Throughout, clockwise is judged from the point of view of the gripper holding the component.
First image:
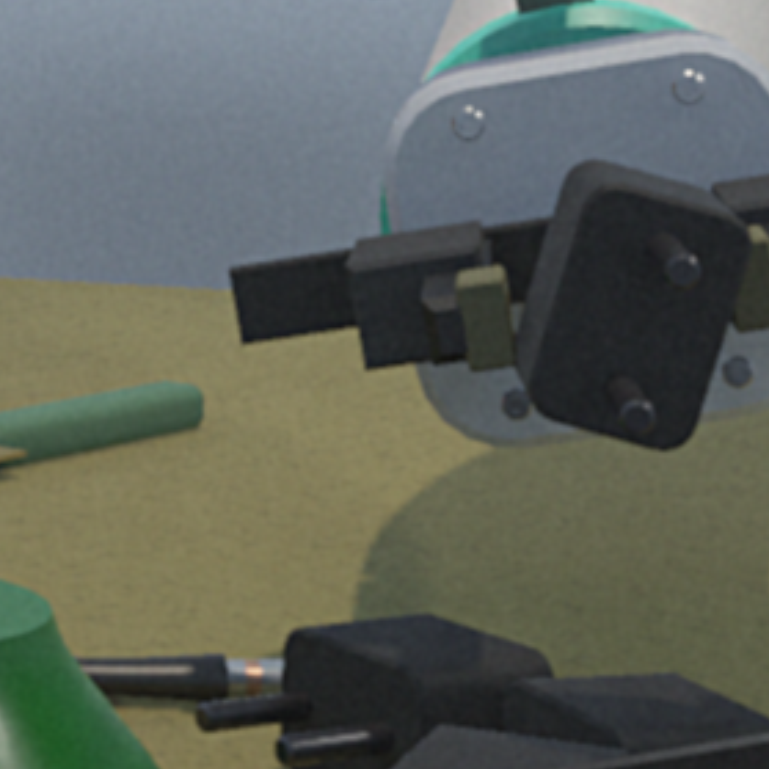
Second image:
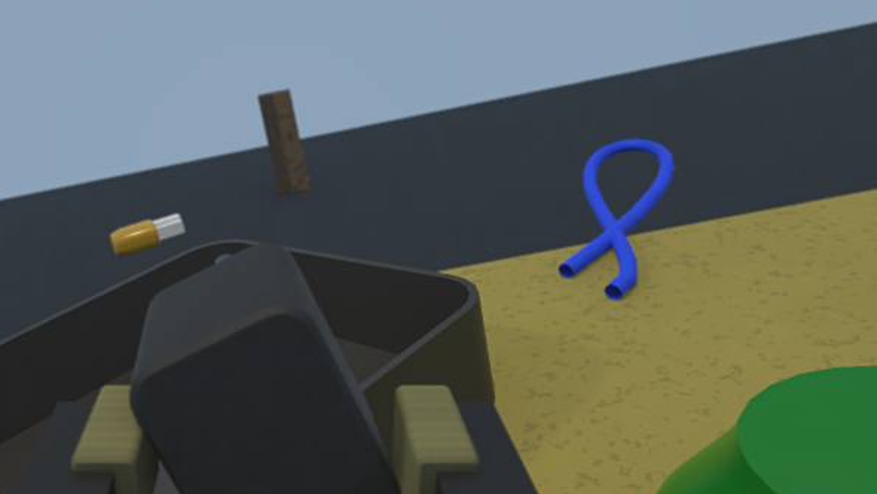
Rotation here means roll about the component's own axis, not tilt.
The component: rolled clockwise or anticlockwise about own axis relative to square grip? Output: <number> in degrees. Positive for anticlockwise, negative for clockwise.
26
